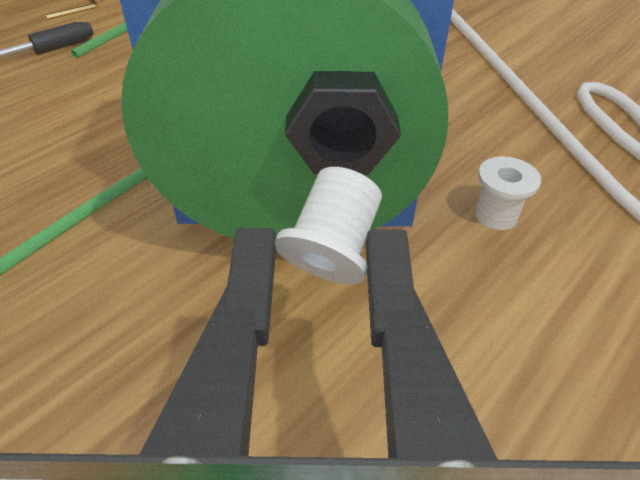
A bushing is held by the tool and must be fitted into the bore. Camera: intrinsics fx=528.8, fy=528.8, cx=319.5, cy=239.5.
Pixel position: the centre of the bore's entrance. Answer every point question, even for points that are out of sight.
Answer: [342, 135]
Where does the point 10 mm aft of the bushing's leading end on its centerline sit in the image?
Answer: [334, 224]
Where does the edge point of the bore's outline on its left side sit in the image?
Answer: [309, 137]
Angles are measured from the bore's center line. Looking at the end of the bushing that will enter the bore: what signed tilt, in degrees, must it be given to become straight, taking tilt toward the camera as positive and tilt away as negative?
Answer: -20°
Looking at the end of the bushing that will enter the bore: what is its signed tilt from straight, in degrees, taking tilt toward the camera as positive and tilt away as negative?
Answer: 20°
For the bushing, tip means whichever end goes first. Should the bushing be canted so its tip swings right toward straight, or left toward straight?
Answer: Left
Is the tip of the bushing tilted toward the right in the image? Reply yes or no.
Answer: yes
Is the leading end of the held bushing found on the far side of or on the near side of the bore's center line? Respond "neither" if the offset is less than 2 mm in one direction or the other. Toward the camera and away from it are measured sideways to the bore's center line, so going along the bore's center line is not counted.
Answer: Far side
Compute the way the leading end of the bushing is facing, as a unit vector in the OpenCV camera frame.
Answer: [0.36, -0.86, 0.36]
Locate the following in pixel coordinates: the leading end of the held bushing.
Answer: [349, 187]
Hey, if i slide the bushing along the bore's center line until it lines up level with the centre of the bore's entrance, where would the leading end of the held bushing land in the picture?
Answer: [347, 143]
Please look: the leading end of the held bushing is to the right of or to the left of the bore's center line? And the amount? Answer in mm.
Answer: 1.1 mm right
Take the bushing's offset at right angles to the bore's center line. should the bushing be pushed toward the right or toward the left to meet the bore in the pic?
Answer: toward the left
